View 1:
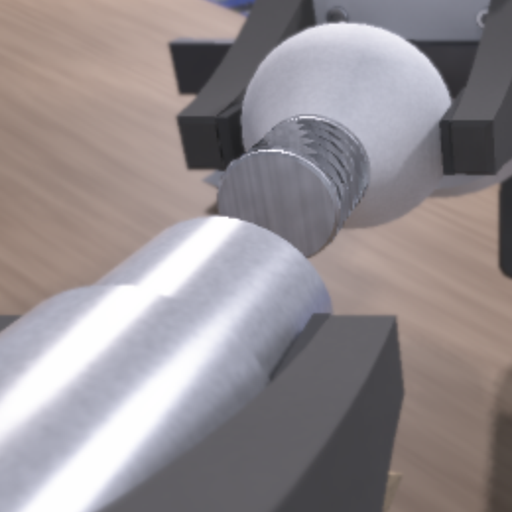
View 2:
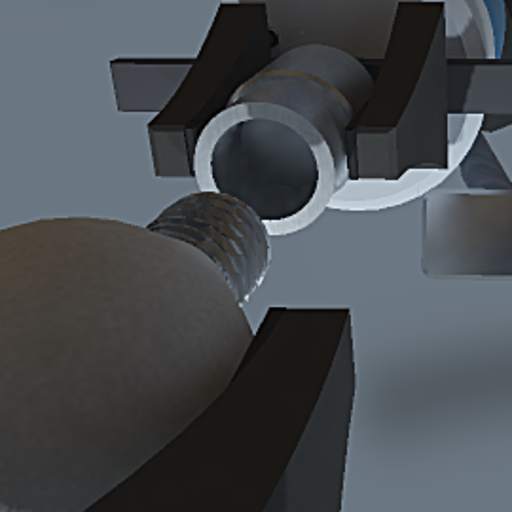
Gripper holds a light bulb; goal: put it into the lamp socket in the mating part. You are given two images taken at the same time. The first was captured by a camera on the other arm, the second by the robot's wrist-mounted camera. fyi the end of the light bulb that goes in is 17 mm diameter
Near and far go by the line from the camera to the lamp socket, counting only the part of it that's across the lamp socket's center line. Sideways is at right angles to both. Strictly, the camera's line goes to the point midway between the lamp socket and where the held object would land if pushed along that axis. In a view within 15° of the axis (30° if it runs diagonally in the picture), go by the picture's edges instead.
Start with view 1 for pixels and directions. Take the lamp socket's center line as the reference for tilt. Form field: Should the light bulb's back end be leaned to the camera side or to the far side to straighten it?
The back end should be leaned 2.1° to the camera side.
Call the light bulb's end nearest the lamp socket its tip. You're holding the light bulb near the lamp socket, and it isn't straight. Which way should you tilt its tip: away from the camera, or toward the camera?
away
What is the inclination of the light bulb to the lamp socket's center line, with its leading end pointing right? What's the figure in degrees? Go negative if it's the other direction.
2.0
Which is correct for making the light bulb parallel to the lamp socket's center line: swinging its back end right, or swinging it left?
right
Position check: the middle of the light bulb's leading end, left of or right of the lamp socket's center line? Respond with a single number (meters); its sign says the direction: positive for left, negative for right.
0.005
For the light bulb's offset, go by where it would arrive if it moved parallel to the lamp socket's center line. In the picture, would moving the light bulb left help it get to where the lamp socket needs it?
No
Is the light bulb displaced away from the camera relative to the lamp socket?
No
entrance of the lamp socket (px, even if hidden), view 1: (233, 310)
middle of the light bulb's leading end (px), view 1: (277, 209)
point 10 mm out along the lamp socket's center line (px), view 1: (268, 271)
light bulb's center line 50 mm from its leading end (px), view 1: (368, 109)
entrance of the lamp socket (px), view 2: (264, 170)
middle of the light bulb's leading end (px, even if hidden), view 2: (217, 242)
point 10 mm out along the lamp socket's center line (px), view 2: (247, 191)
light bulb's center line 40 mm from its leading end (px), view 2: (65, 406)
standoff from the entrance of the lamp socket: 0.020 m
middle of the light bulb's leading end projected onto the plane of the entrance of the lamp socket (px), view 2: (255, 195)
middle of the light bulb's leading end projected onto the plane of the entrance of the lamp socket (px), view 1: (208, 275)
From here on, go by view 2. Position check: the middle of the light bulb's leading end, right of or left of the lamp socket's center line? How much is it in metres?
left, 0.002 m
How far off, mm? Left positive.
2 mm
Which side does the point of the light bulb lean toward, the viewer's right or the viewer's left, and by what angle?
The viewer's right, 3.0°
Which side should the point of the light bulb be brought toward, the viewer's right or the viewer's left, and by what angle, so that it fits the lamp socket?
The viewer's left, 3.0°
